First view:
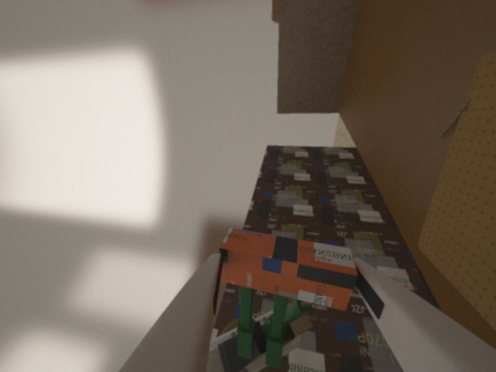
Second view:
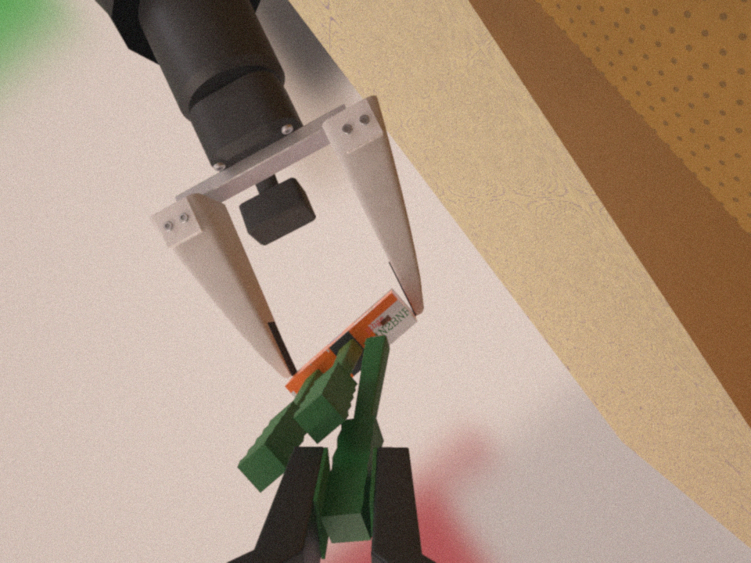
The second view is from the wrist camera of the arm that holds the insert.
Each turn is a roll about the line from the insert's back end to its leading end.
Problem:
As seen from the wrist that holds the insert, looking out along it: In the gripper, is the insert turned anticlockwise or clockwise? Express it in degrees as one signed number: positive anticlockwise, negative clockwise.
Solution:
12

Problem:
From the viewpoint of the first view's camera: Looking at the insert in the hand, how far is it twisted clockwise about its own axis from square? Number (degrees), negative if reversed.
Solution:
12

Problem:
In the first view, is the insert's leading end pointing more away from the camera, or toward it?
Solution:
toward
